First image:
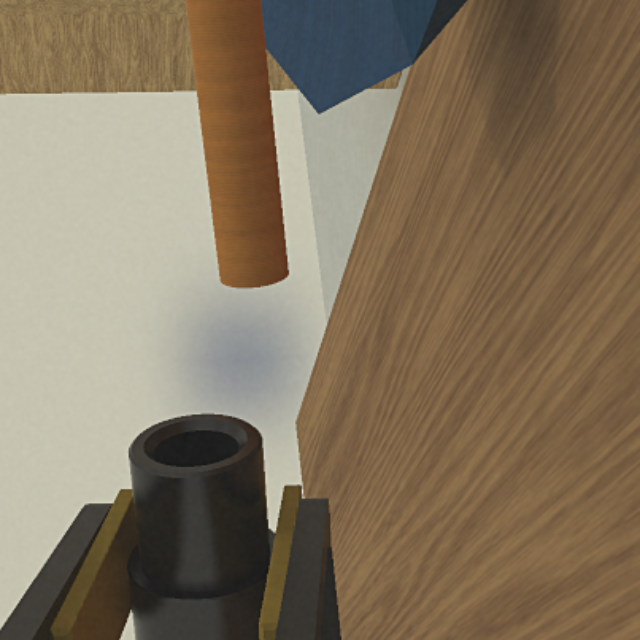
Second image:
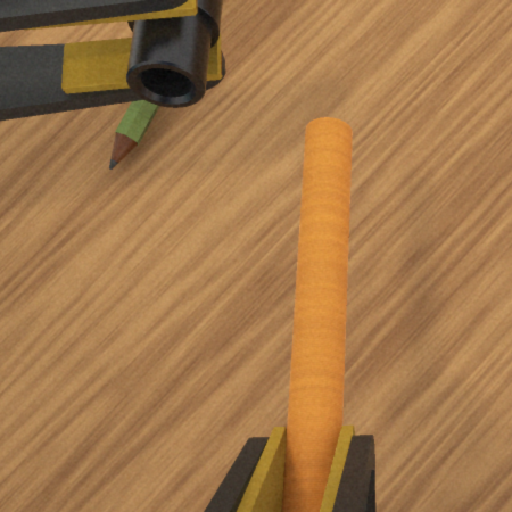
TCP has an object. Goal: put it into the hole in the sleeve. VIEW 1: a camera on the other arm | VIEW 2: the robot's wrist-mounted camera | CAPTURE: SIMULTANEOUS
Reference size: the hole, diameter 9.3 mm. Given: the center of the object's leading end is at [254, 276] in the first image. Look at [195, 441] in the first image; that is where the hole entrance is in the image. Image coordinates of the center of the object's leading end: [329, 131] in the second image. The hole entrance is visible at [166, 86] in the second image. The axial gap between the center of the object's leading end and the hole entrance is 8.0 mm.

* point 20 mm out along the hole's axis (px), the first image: [180, 268]
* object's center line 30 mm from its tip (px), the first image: [228, 44]
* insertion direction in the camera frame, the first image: [0.03, 0.94, 0.35]
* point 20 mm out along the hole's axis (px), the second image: [154, 176]
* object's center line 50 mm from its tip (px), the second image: [317, 374]
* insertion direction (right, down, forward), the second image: [-0.03, -0.92, 0.39]
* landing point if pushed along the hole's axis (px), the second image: [330, 97]
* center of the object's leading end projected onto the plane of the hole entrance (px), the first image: [258, 332]

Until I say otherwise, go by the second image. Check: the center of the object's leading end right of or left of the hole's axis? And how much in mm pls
right, 31 mm

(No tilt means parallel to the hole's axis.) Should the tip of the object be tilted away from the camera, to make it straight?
No

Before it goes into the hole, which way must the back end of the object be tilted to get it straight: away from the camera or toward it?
The back end must be tilted 2.5° away from the camera.

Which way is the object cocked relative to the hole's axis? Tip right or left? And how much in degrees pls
right, 0.6°

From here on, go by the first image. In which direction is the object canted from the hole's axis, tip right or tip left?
right

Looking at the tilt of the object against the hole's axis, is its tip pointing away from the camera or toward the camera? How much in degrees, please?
toward, 0.4°

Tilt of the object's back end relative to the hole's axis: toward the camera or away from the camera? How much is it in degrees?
away, 0.4°
